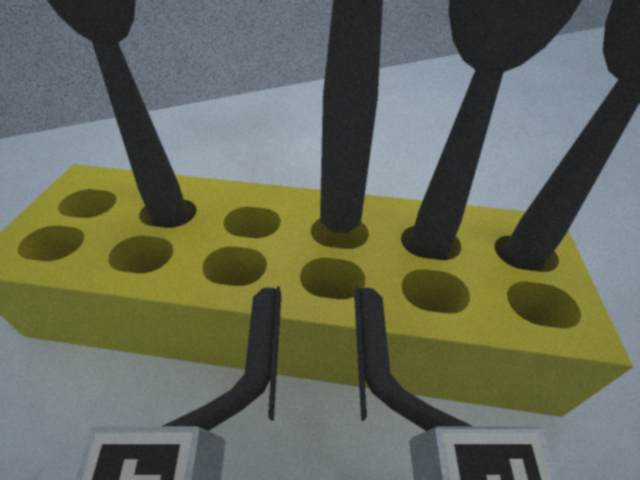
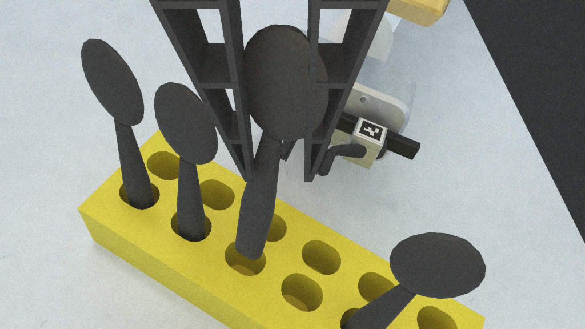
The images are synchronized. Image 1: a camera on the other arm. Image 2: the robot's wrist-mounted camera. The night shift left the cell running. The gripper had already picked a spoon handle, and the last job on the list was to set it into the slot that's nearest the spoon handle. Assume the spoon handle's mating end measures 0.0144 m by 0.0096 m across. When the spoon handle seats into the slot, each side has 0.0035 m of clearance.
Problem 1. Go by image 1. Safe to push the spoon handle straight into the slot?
Yes. It's lined up and straight, so slide it straight in.

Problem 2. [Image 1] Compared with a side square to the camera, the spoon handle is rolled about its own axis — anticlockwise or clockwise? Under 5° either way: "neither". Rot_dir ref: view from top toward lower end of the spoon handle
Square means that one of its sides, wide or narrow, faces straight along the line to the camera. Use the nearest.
neither

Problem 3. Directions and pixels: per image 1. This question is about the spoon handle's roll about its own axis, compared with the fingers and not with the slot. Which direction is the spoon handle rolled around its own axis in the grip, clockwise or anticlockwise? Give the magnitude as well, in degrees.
Clockwise, 29°
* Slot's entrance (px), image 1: (339, 231)
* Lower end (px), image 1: (339, 227)
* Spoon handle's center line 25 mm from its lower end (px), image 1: (344, 167)
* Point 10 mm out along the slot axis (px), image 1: (341, 211)
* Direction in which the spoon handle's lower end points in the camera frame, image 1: [-0.02, 0.70, 0.72]
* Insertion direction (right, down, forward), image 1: [-0.02, 0.70, 0.72]
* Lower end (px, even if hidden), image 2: (248, 251)
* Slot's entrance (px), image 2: (245, 257)
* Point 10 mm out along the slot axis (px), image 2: (247, 249)
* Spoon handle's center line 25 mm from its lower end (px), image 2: (252, 229)
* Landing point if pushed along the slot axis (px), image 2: (247, 254)
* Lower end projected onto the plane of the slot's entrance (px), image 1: (339, 235)
